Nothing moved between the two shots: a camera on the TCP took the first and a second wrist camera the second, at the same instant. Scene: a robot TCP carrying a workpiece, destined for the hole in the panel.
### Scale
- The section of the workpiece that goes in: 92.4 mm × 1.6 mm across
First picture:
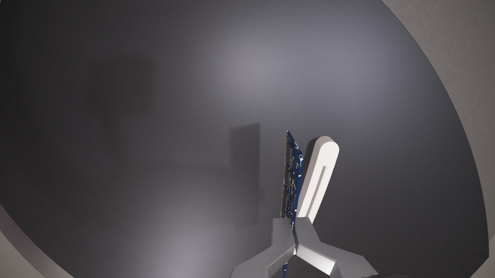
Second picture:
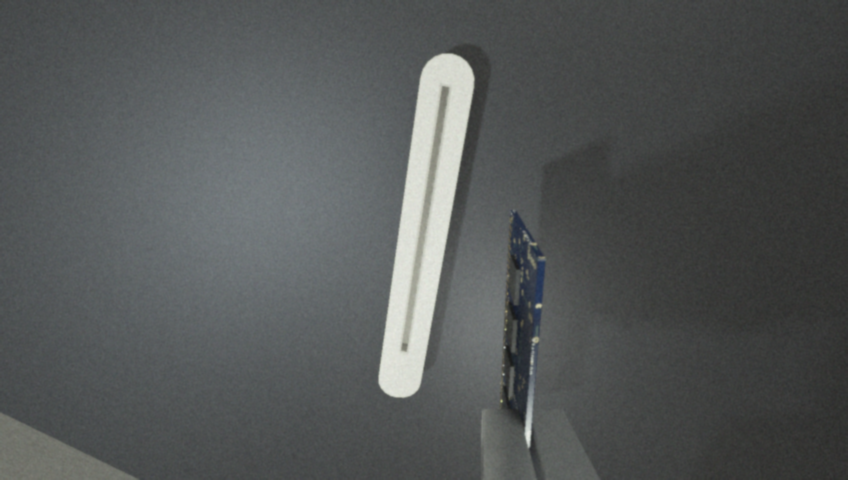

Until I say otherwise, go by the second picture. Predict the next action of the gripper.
Twist the workpiece 9 degrees clockwise, as seen from its back end. Move the workpiece 21.8 mm to the left and 36.3 mm nearer to the camera. Then push it straight in.
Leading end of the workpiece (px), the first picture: (283, 195)
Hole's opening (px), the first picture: (307, 214)
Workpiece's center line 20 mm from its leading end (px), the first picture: (287, 214)
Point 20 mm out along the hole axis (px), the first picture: (313, 230)
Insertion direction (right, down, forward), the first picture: [0.01, -0.33, 0.94]
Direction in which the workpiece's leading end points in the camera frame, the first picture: [0.01, -0.33, 0.94]
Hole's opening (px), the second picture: (422, 233)
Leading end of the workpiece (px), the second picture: (504, 350)
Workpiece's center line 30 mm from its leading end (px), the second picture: (522, 420)
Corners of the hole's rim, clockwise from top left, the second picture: (441, 91), (448, 92), (407, 349), (401, 348)
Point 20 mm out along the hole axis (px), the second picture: (420, 256)
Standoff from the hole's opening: 17.1 mm
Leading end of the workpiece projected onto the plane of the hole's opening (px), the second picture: (497, 322)
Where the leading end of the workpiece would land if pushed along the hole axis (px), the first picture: (280, 182)
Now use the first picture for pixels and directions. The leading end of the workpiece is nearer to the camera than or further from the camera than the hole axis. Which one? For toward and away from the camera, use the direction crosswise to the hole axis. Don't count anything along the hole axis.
Nearer
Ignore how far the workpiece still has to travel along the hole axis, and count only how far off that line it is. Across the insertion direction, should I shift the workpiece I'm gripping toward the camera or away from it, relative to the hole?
I should shift it away from the camera.
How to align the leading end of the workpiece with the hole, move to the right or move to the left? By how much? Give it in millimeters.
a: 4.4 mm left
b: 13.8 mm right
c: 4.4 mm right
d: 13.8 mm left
b
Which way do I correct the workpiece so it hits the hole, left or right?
right
